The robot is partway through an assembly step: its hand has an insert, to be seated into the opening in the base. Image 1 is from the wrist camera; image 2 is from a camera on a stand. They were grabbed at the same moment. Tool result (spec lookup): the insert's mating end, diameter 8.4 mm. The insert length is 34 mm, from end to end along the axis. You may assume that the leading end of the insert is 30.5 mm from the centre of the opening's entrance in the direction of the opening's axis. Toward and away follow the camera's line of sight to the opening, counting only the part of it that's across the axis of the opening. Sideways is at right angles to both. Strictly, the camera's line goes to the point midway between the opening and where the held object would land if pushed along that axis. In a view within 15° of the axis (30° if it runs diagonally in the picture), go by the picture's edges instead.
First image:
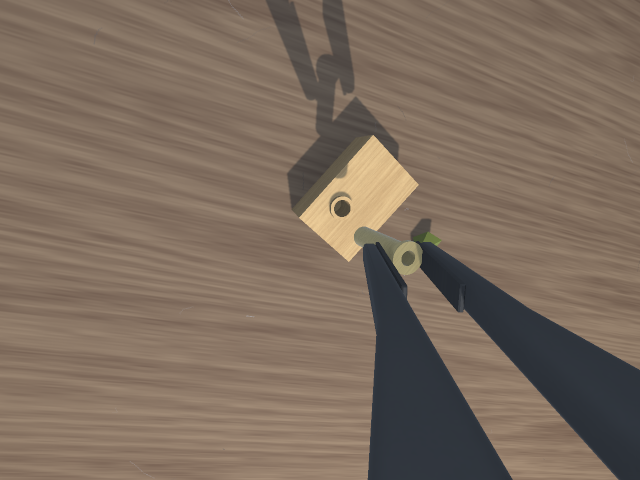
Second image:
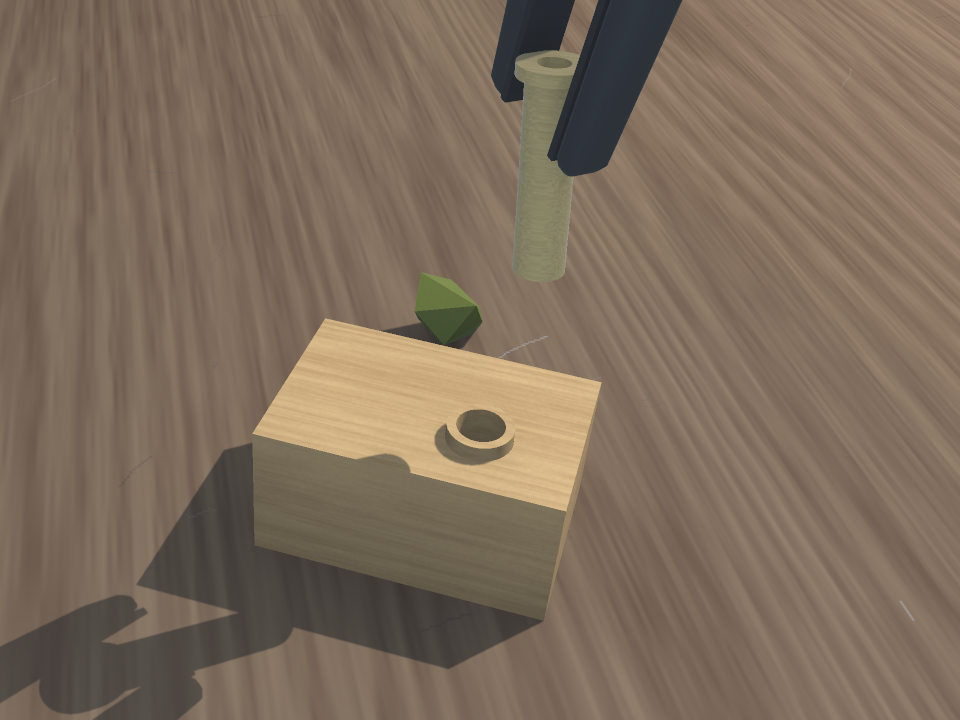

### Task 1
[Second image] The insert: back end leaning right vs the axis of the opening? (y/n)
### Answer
no
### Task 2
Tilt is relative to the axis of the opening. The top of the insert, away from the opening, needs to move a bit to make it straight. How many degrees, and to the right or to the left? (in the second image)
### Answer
4° to the right
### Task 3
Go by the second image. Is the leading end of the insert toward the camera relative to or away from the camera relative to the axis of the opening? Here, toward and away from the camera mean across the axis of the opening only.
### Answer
away
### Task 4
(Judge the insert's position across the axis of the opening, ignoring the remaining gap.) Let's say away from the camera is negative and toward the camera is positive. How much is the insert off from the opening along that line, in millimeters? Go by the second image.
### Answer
-4.4 mm
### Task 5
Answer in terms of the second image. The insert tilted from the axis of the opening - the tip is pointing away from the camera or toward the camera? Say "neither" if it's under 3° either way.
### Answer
toward
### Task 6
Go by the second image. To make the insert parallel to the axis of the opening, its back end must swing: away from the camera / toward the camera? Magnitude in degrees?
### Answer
5° toward
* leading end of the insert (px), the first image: (362, 236)
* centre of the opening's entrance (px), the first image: (342, 208)
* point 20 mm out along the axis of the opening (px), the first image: (355, 215)
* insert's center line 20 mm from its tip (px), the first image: (386, 247)
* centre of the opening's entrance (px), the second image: (481, 425)
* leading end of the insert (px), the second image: (538, 269)
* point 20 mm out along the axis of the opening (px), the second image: (493, 332)
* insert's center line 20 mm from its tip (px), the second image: (547, 152)
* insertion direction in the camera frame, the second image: [-0.10, 0.79, 0.60]
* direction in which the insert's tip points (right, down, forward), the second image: [-0.04, 0.85, 0.53]
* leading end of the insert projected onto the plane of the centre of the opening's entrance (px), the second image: (516, 414)
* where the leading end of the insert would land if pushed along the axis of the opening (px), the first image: (342, 222)
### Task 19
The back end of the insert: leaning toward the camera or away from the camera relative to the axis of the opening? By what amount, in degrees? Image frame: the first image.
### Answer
5° away
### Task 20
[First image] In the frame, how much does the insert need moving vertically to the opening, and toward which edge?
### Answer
6.0 mm, toward the top edge
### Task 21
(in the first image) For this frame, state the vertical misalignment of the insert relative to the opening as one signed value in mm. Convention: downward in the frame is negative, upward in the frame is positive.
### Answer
-6.0 mm
